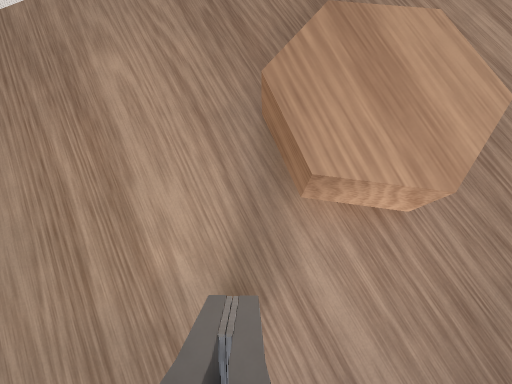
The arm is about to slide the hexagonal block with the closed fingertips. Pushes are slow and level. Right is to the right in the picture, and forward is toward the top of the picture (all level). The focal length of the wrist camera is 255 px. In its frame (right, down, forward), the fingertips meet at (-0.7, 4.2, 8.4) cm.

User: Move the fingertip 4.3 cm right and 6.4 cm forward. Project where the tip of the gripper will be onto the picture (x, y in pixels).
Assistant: (345, 143)

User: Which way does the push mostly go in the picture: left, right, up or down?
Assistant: up

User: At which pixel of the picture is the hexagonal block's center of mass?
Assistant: (368, 106)

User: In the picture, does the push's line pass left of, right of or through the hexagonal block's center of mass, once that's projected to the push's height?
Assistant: Through it

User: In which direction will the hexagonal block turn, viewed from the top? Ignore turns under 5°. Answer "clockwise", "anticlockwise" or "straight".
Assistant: straight

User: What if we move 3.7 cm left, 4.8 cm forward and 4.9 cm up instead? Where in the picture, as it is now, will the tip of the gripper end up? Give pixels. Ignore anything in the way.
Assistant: (30, 104)

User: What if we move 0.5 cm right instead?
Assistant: (248, 321)

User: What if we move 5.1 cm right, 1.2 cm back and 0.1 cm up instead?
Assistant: (399, 366)
